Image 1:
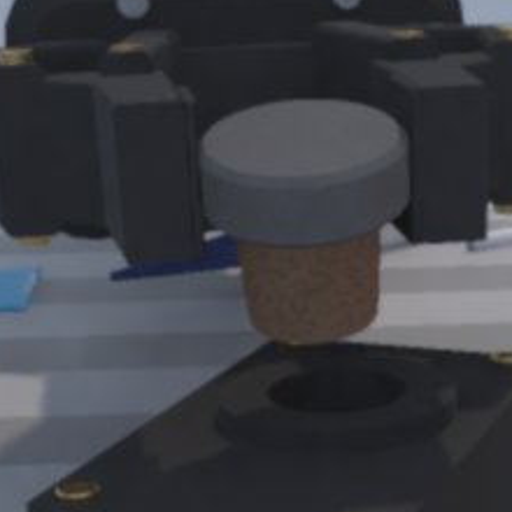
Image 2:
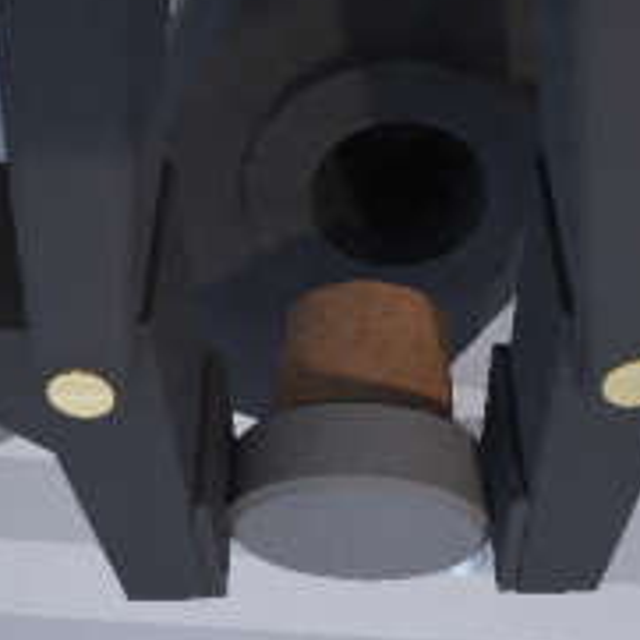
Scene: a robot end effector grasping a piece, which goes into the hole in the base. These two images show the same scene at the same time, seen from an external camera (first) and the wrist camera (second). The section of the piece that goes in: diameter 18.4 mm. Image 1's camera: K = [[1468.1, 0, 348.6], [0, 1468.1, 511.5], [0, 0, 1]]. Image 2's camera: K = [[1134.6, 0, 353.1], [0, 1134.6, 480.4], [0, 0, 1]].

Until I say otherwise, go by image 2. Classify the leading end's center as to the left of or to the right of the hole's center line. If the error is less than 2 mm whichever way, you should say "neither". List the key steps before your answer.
Leading end at (367, 327), hole at (398, 199)
Gap along the axis ≈ 13.0 mm
Pushed straight in, it lands at (365, 243)
Its miss has a component of 34.9 px left
Scale that way ≈ 9.16 px/mm
Offset = 34.9 / 9.16 = 3.8 mm
Answer: Left
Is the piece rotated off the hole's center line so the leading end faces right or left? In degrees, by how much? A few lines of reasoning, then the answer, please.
Leading end at (367, 327)
20 mm back along its center line: (359, 503)
If it were straight, that would be at (371, 479)
The difference has a component of 13.9 px left
At about 10.46 px/mm, that's 13.9 / 10.46 = 1.3 mm
Its back end leans asin(1.3 / 20) = 4° that way, so its leading end points right
Answer: Right, 4°
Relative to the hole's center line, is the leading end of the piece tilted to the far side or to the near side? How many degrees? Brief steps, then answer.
If it were straight, the piece would be seen about 45° from end-on
It's seen about 58° from end-on
Its back end leans 58 - 45 = 13° to the far side, so its leading end points to the near side
Answer: Near side, 13°
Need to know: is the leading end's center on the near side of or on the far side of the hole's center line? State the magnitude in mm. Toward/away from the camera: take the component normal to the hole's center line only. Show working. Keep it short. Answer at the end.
Image 2: leading end at (367, 327), hole at (398, 199)
Image 1: leading end at (313, 311), hole at (336, 389)
Let g be the gap along the axis, d the offset away from image 2's camera, and s the offset to the right in image 2
s ≈ -3.8 mm
In image 2 it looks 12.7 mm out along the axis: 0.63 g + 0.78 d + 0.02 s = 12.7
In image 1 it looks 10.3 mm out along the axis: 0.95 g - 0.31 d + 0.06 s = 10.3
Solving: g = 13.0 mm, d = 5.9 mm
Answer: Far side, 5.9 mm
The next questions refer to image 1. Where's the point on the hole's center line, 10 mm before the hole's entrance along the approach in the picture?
(334, 319)
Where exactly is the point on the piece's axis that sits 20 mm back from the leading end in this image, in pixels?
(303, 166)
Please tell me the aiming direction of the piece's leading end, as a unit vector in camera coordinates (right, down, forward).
[0.05, 0.80, 0.59]
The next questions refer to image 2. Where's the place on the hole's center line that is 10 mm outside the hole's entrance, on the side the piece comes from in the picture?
(401, 262)
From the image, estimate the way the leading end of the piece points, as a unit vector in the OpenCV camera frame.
[0.04, -0.91, 0.41]
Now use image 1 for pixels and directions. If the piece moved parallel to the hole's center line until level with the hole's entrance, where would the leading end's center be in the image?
(317, 406)
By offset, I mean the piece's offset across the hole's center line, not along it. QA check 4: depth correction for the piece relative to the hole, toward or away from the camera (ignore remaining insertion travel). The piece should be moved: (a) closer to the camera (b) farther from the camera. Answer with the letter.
b
